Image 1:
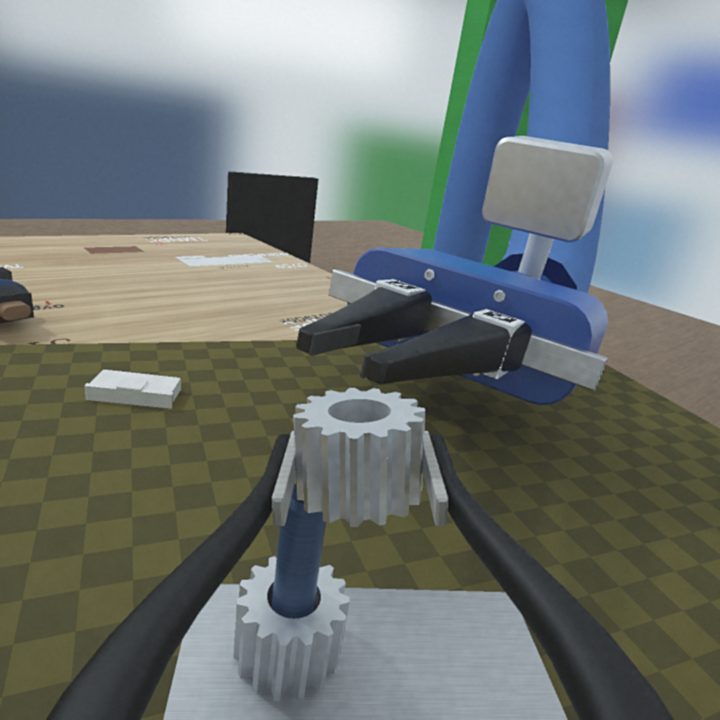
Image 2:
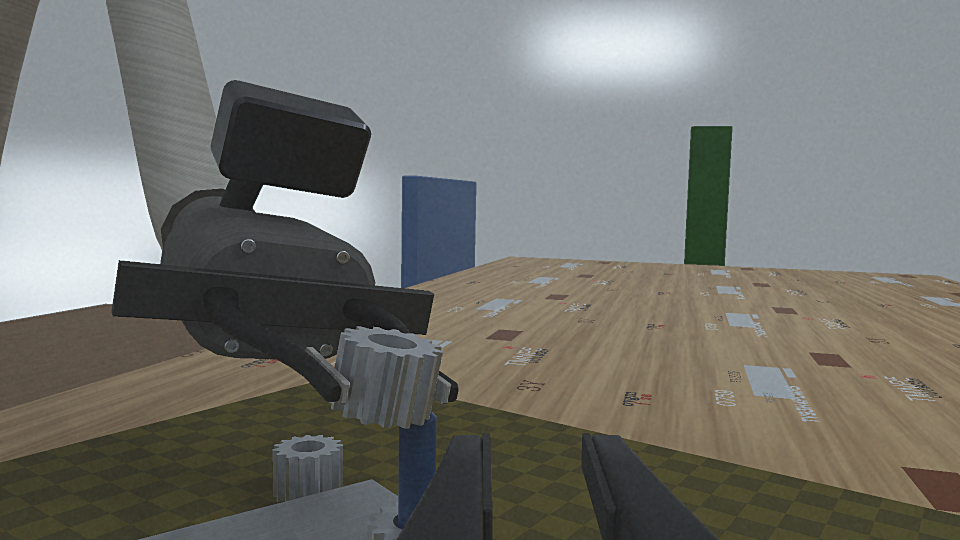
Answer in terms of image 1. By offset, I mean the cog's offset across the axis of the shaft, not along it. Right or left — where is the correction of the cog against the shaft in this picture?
Left

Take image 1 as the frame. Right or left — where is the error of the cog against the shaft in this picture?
Right

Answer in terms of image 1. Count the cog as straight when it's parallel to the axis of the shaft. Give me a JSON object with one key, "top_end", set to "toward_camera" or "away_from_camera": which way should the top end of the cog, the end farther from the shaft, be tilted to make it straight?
{"top_end": "toward_camera"}

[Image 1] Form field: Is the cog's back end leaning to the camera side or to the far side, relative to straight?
The back end leans 7° to the far side.

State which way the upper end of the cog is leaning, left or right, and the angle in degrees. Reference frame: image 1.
Left, 8 degrees

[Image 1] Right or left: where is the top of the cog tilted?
left
